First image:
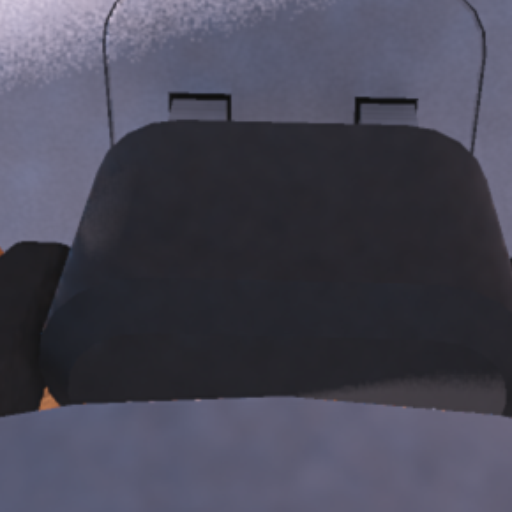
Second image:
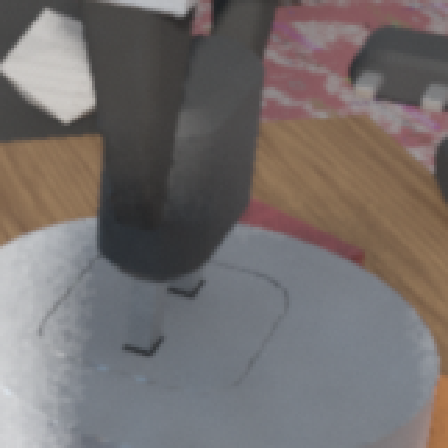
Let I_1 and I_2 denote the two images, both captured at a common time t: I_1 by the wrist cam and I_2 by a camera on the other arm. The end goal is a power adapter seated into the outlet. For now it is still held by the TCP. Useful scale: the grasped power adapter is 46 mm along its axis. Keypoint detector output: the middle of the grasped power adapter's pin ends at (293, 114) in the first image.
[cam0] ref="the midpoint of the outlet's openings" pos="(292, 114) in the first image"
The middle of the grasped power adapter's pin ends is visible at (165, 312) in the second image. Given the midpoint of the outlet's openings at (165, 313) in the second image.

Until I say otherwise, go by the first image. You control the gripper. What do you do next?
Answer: It's lined up and straight, so slide it straight in.

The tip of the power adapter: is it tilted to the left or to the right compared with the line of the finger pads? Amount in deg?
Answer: 0°
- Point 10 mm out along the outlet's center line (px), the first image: (291, 158)
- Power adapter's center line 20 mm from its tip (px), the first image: (291, 211)
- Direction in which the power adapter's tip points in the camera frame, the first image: [0.01, -0.50, 0.87]
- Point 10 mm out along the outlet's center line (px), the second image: (170, 263)
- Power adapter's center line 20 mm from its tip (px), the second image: (175, 210)
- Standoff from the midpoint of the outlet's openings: 0.2 mm
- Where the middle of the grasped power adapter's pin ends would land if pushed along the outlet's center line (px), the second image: (165, 313)
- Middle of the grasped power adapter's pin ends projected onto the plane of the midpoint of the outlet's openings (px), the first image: (293, 114)

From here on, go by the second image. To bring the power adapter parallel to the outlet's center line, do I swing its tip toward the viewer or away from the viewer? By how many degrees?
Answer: 0°

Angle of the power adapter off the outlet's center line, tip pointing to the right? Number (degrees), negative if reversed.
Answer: 0
